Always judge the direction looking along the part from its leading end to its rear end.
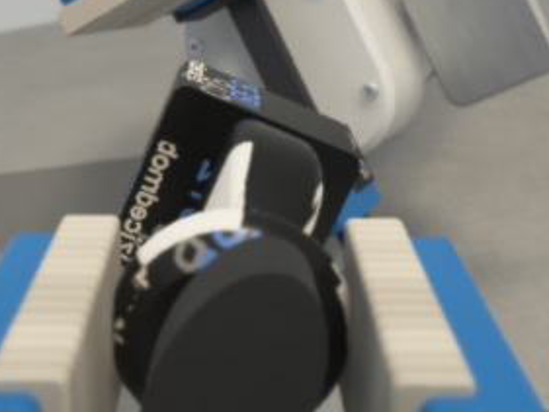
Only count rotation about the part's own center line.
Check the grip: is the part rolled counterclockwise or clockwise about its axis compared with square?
Counterclockwise
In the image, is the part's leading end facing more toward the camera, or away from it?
Away
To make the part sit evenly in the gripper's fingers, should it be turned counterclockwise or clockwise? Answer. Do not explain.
Clockwise
